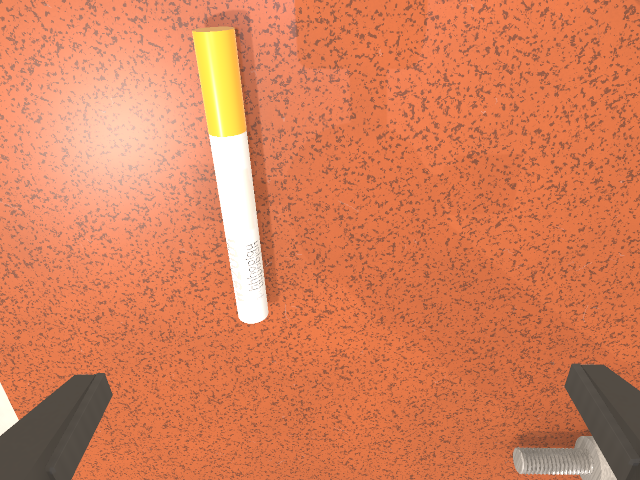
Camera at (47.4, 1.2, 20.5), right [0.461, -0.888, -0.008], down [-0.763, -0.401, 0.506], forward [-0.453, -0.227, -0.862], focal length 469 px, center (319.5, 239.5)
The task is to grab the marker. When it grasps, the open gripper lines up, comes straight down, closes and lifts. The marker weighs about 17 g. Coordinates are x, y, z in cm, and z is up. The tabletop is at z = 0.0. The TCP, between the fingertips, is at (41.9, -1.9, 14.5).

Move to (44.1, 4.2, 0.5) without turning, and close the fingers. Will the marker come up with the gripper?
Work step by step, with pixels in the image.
Open fingertips: (112, 14) and (322, 6)
Their height above the table: 0.5 cm
Way in: clear.
Between the pads: nothing. They close 0.3 cm to the side of it.
Answer: No

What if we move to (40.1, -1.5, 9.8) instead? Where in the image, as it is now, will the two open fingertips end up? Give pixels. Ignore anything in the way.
(147, 287) and (436, 280)

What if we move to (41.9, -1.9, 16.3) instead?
(62, 475) and (622, 467)

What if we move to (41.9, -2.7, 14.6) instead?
(152, 400) and (603, 391)

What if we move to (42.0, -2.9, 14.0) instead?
(173, 373) and (600, 365)
